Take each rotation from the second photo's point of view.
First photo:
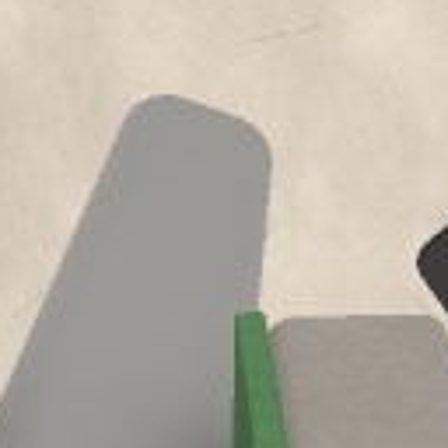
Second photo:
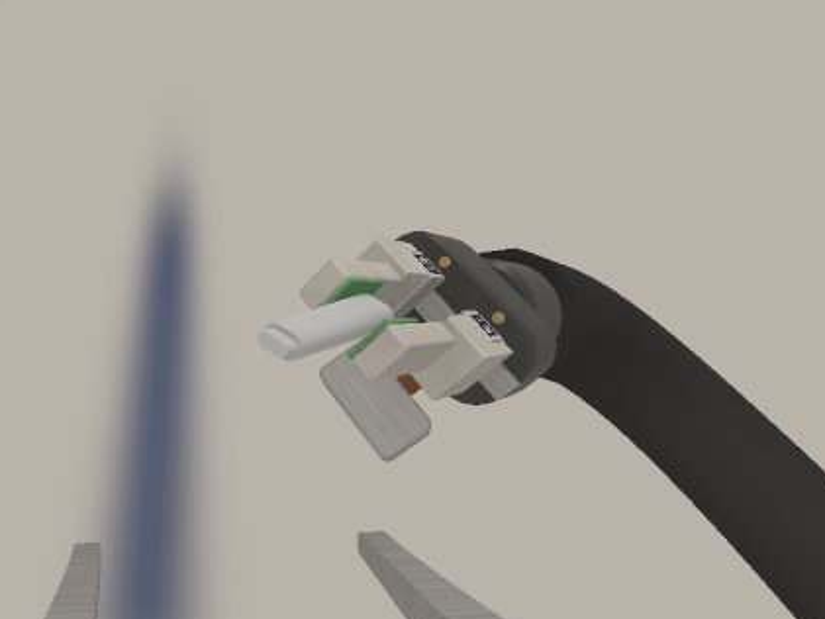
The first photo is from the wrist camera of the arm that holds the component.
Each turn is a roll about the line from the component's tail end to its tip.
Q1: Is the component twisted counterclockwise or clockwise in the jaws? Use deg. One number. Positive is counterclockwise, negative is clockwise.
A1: 18.8
